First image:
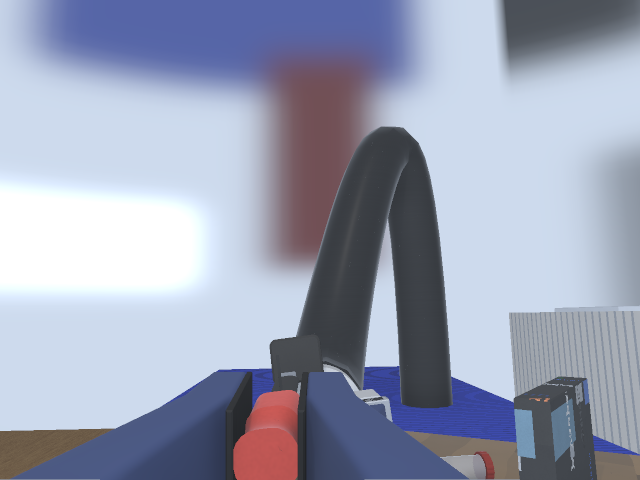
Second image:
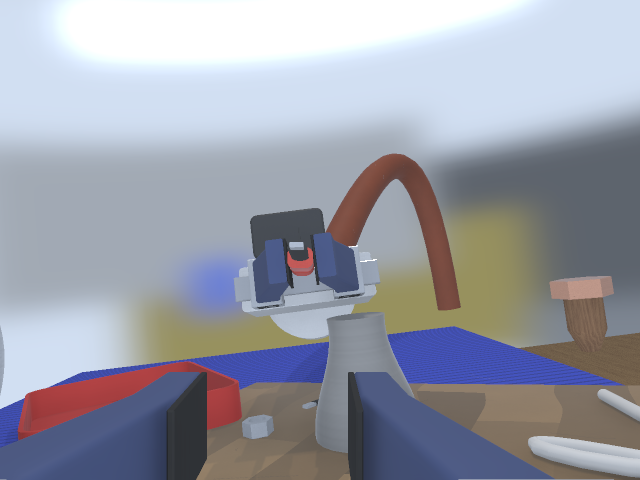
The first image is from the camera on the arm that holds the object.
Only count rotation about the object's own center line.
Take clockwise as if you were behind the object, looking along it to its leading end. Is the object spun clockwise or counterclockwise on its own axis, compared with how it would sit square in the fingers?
Counterclockwise

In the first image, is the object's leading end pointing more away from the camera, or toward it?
Away

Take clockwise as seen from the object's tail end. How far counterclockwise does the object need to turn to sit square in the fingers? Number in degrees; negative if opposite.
-7

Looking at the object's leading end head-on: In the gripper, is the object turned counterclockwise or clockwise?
Clockwise

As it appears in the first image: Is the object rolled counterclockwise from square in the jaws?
Yes
